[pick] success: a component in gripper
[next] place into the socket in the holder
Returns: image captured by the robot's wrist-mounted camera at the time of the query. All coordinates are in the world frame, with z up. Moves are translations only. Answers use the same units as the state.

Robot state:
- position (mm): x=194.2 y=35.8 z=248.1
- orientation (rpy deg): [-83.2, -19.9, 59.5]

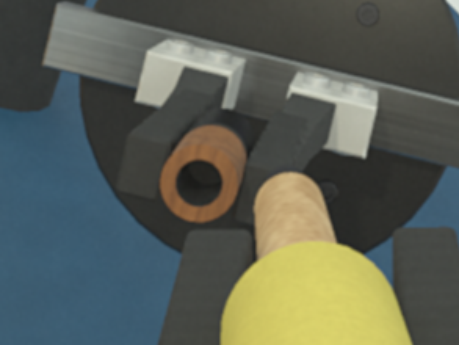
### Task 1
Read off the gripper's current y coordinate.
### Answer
35.8 mm

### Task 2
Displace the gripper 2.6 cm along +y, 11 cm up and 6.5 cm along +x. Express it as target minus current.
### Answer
x=65.0 y=26.0 z=110.0

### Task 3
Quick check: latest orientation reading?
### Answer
[-83.2, -19.9, 59.5]
